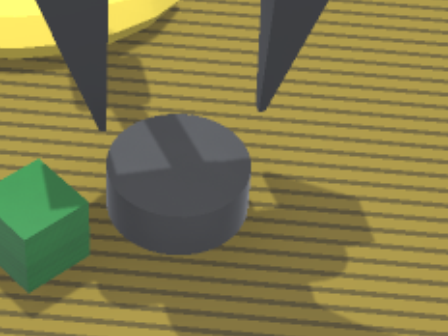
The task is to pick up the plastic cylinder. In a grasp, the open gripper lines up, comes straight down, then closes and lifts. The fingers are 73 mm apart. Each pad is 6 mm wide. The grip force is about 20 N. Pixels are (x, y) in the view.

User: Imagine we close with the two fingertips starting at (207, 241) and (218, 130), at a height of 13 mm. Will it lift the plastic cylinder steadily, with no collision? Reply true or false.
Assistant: true
